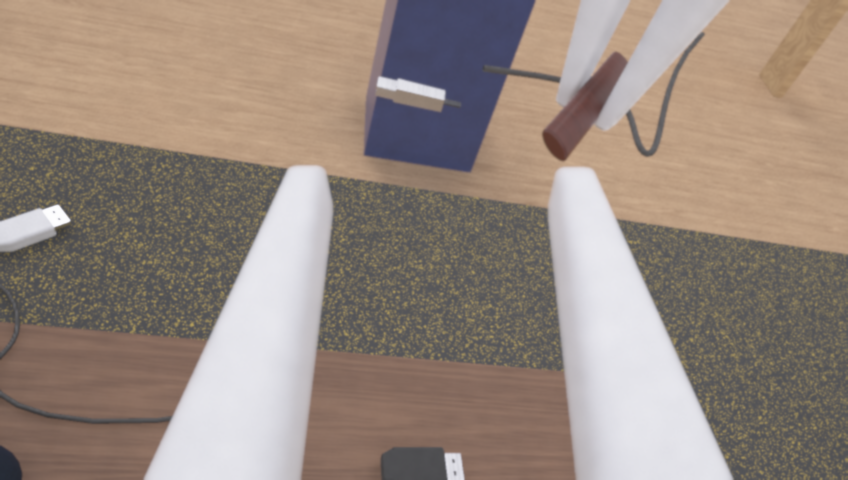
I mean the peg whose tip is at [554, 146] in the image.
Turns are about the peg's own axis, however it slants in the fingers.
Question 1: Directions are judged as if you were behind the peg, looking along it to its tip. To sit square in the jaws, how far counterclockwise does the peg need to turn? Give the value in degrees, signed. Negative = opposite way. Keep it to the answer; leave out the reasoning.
-32
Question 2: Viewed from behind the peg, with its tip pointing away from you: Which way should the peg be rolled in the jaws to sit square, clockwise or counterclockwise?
clockwise
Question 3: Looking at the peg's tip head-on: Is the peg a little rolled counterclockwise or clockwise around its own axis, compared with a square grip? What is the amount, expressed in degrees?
clockwise, 32°
